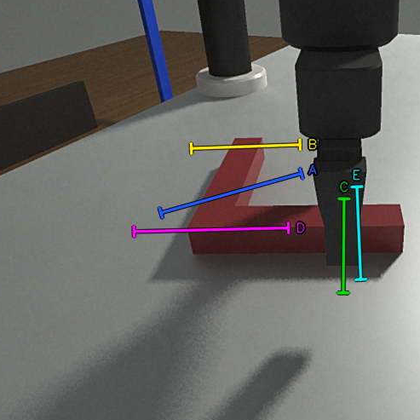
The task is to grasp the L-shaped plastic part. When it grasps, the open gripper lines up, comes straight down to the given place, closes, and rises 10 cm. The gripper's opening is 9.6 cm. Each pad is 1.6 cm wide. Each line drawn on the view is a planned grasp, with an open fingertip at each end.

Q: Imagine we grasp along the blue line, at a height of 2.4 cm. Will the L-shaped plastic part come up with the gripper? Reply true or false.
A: false
